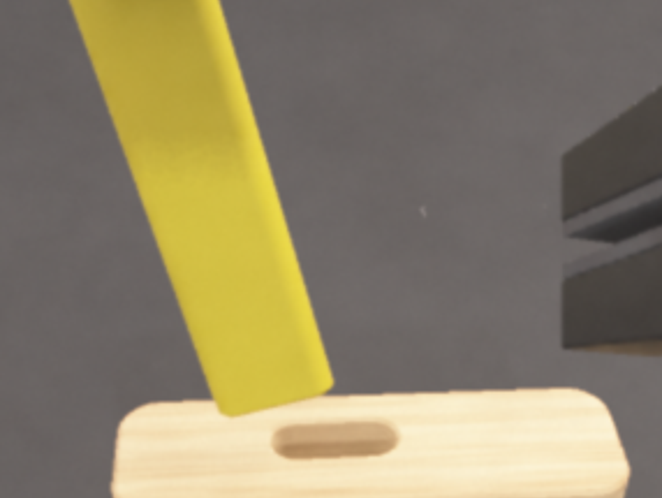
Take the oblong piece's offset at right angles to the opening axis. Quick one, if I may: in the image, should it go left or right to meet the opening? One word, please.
right
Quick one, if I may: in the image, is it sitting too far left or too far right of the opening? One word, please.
left
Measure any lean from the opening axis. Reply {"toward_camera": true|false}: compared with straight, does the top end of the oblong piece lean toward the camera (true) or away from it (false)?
{"toward_camera": false}
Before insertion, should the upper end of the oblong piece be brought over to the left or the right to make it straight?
right
